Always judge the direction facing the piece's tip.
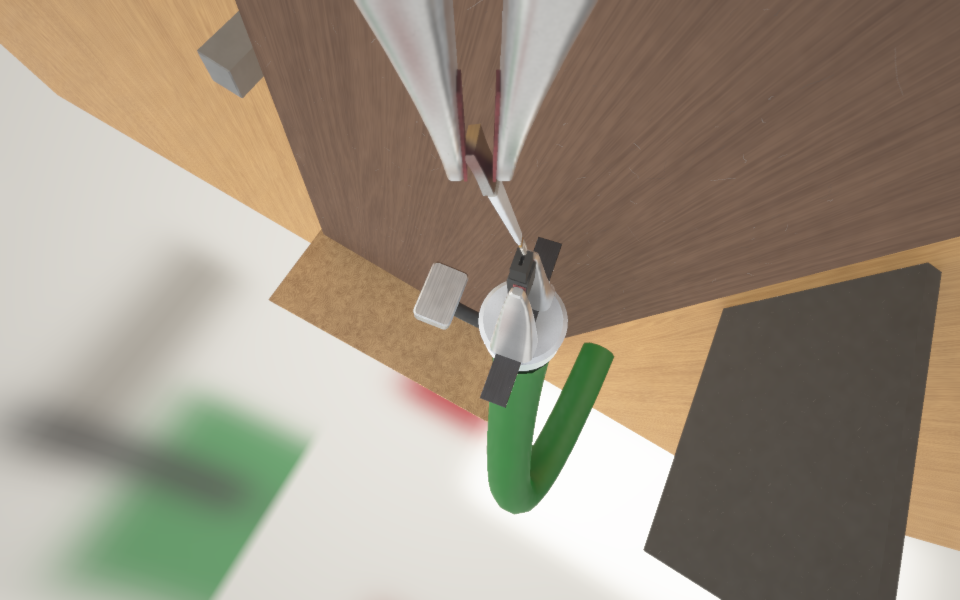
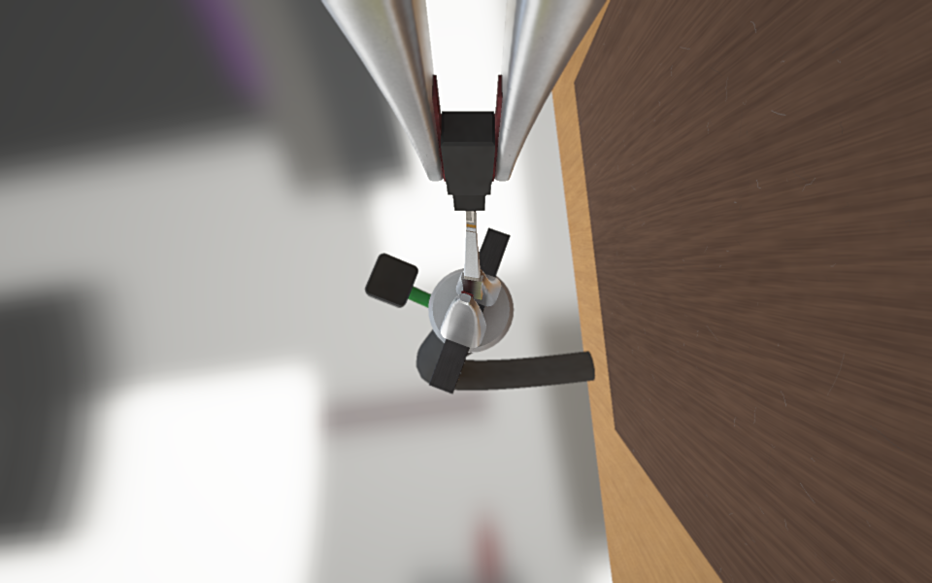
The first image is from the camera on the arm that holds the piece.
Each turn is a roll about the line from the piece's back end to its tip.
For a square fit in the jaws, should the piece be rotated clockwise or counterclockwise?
clockwise

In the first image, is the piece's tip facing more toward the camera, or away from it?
away
